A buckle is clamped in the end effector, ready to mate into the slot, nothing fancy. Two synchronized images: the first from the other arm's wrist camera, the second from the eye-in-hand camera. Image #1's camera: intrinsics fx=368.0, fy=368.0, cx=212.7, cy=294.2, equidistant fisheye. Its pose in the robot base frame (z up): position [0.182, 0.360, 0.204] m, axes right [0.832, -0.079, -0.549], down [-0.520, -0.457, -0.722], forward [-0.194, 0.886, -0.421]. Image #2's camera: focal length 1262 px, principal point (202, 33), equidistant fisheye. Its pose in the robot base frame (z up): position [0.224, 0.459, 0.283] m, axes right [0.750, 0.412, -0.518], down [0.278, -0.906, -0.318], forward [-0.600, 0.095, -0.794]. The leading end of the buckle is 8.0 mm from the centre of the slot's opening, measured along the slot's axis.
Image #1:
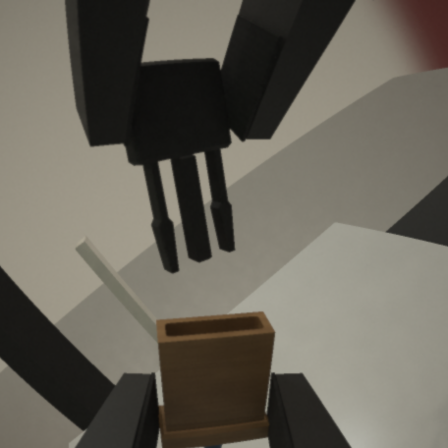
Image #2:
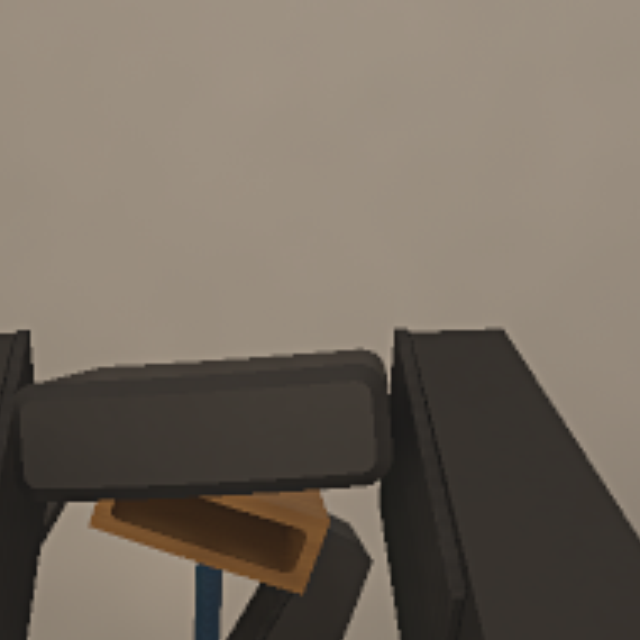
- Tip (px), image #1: (200, 259)
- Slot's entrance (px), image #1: (214, 326)
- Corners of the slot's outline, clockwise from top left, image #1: (164, 323), (257, 315), (264, 328), (166, 337)
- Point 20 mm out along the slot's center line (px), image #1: (215, 233)
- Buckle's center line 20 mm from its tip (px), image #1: (186, 176)
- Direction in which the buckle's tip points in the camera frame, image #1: [0.15, 0.89, 0.43]
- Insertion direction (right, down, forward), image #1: [-0.01, 0.89, 0.46]
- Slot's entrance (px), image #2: (209, 525)
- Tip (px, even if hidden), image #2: (263, 384)
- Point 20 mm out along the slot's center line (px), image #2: (208, 585)
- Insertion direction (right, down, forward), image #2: [0.01, 0.11, 0.99]
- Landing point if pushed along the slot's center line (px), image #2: (260, 371)
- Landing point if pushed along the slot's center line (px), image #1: (200, 289)

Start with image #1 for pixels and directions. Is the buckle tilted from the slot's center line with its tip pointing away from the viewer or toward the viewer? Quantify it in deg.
1.3 deg toward

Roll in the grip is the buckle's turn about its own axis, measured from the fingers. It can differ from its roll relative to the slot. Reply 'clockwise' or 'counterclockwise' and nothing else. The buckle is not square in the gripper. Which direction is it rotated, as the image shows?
counterclockwise

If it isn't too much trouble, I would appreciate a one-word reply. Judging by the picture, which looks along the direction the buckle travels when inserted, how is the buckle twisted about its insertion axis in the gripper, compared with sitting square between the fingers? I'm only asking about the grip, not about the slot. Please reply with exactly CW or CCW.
CCW

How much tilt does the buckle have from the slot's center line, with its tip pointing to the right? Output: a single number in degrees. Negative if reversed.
9.2

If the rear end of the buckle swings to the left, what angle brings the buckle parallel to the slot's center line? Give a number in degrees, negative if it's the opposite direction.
-9.2

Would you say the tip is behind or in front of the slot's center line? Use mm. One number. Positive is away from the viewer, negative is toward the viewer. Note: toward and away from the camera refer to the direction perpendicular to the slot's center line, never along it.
17

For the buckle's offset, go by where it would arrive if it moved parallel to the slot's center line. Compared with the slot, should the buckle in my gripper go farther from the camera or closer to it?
It should go closer to the camera.

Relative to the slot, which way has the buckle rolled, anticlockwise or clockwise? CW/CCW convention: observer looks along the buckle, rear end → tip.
Anticlockwise

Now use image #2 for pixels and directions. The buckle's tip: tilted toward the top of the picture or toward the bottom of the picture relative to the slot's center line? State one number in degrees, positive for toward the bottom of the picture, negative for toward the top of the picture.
5.4

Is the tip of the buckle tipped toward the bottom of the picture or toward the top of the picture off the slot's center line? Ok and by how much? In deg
5.4 deg down
